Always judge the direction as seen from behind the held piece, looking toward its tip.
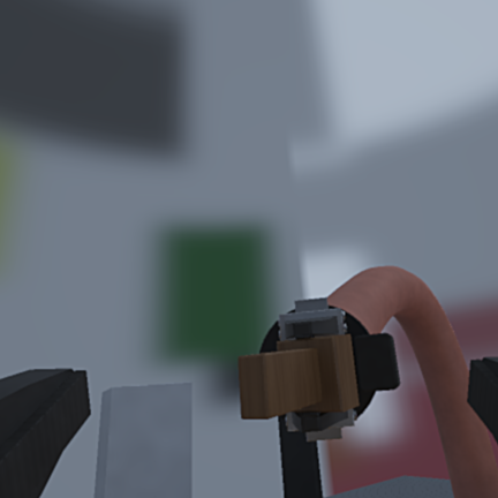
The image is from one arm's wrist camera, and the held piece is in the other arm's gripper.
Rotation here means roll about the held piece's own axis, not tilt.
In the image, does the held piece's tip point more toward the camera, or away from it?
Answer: Toward
